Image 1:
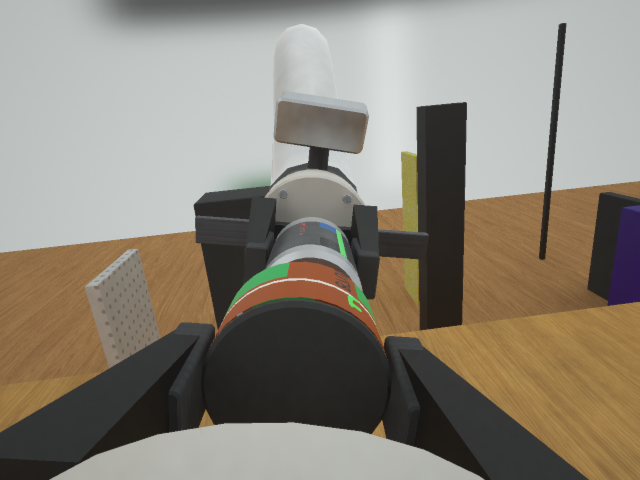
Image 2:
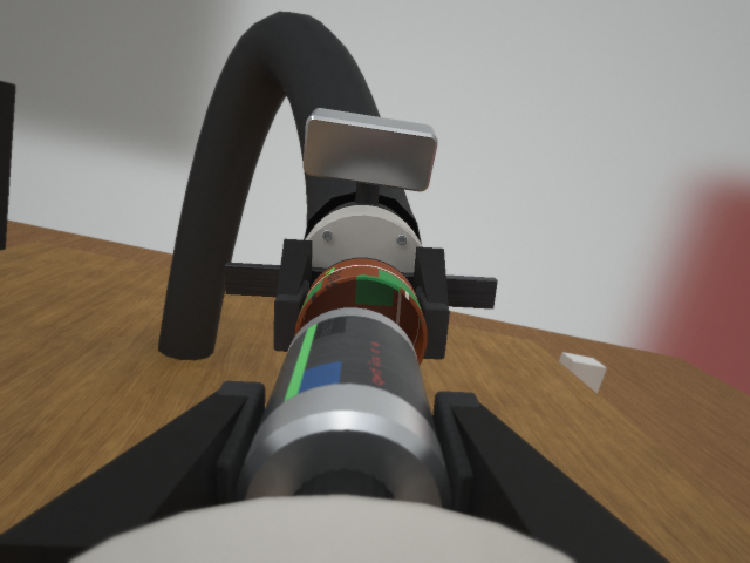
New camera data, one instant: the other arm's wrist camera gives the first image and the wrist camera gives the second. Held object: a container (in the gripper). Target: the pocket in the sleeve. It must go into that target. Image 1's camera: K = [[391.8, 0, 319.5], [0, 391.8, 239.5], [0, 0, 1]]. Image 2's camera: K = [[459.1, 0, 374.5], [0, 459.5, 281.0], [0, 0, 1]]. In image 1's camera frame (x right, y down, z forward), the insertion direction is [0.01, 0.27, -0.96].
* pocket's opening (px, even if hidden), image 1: (300, 331)
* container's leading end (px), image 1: (310, 303)
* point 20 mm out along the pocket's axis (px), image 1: (302, 301)
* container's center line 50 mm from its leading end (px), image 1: (311, 256)
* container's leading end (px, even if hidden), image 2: (352, 367)
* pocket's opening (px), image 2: (361, 339)
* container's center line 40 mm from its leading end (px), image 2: (346, 459)
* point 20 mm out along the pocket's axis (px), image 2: (360, 367)
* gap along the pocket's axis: 19.7 mm
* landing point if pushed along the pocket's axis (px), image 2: (353, 339)
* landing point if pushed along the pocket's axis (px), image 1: (309, 332)
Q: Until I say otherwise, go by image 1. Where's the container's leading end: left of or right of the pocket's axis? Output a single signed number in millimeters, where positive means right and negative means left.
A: 2.5
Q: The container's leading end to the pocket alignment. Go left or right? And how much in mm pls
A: left, 2.5 mm
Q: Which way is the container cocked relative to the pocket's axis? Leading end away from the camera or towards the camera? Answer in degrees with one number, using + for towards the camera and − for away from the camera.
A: 0.0
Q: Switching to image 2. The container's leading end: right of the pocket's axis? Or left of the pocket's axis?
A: left
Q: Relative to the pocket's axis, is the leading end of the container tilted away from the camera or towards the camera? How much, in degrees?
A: 0.0 degrees
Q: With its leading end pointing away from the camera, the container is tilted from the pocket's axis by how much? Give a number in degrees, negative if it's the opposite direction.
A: 0.0
